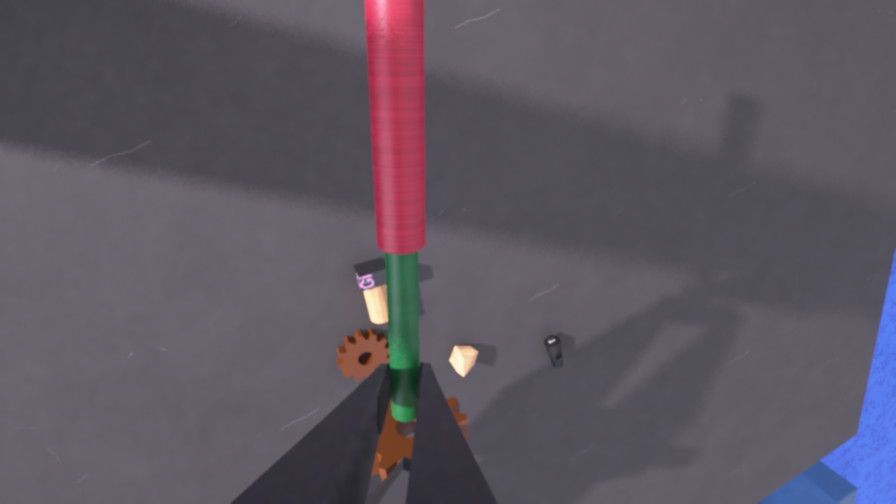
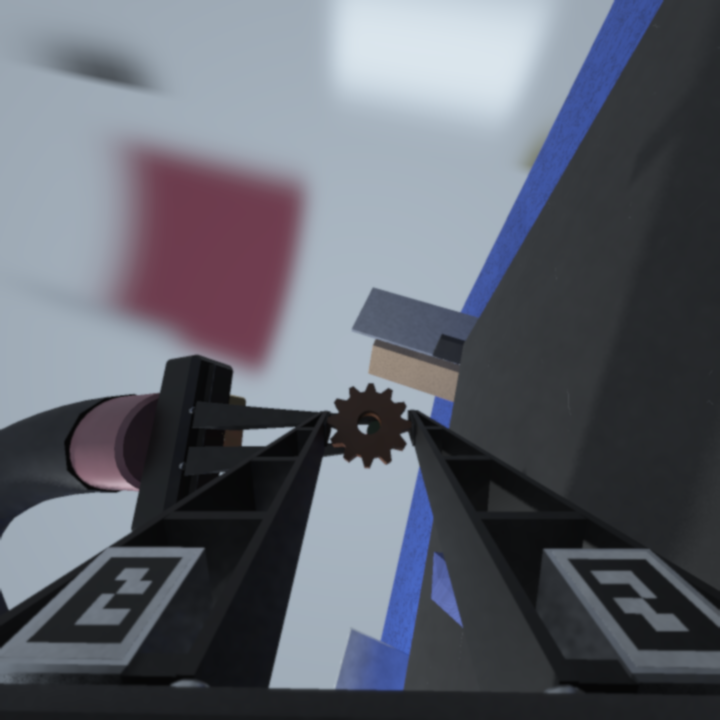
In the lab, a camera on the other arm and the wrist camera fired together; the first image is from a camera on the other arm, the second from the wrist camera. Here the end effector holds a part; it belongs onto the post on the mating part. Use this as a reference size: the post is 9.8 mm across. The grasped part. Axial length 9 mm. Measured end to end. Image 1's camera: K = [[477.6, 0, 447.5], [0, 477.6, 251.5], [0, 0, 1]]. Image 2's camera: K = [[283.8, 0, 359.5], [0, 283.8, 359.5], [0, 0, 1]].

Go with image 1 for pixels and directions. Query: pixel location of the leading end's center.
[411, 425]
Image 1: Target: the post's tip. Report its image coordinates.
[406, 411]
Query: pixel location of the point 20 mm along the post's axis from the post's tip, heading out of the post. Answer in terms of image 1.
[407, 454]
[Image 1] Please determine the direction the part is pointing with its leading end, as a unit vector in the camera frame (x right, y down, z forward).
[-0.12, -0.90, -0.41]
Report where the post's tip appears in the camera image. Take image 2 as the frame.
[376, 431]
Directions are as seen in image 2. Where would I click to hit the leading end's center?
[369, 426]
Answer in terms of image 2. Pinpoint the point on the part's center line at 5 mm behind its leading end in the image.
[369, 424]
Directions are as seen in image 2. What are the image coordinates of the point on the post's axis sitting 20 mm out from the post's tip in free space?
[376, 427]
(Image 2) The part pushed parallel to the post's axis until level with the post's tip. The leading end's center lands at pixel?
[369, 427]
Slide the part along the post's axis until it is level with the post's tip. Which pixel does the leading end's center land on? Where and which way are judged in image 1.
[411, 418]
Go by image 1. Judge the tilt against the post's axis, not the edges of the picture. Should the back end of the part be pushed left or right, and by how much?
Left, 8°
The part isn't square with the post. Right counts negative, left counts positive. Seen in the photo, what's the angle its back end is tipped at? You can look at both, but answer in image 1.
-8°
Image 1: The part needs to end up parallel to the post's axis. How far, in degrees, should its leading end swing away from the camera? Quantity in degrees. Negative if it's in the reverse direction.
0
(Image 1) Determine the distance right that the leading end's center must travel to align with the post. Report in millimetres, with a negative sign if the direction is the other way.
-1.8
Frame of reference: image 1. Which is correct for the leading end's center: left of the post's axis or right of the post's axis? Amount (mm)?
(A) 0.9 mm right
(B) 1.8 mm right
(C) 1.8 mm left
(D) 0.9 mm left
B
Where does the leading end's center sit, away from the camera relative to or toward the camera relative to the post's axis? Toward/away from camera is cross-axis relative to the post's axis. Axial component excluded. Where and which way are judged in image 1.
toward
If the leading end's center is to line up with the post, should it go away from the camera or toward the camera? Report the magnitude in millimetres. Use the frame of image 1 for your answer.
3.7 mm away
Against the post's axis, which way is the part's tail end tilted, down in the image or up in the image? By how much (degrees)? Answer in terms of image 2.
8° up
